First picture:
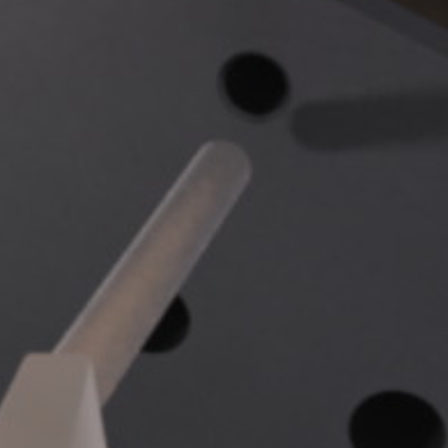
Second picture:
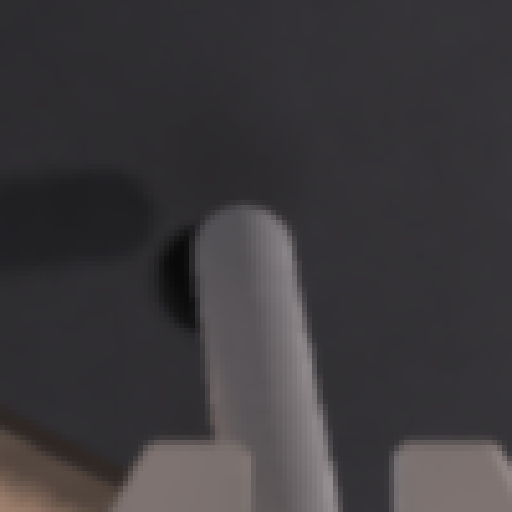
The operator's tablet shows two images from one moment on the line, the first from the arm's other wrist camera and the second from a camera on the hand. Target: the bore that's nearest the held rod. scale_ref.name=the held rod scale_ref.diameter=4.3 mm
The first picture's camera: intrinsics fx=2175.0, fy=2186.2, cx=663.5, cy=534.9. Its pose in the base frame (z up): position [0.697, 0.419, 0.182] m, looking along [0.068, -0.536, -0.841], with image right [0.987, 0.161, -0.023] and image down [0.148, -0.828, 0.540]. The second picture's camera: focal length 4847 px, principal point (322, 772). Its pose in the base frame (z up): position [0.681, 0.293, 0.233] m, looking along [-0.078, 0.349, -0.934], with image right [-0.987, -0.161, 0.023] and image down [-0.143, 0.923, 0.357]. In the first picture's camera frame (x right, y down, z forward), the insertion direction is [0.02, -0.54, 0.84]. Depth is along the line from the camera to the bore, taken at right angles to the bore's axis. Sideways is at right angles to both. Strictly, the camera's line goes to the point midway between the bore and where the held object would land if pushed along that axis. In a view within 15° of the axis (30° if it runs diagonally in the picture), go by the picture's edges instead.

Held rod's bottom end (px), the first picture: (224, 165)
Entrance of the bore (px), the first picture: (254, 87)
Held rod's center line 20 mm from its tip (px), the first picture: (156, 265)
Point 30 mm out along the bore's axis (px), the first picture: (173, 252)
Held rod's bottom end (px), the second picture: (241, 249)
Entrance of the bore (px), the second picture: (211, 284)
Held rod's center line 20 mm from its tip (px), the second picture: (264, 404)
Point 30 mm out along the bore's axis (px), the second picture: (212, 482)
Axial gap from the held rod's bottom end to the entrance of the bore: 0.007 m
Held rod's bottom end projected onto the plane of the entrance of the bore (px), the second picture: (240, 209)
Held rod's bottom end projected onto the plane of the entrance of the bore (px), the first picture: (241, 129)
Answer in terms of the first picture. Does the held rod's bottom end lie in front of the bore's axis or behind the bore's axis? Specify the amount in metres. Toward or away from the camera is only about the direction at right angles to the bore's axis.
0.004 m behind
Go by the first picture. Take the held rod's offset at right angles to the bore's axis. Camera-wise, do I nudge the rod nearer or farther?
nearer
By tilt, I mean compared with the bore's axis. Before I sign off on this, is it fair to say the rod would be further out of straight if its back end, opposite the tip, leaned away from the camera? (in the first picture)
No
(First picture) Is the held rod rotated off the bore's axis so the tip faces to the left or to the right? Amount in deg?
3.5° right
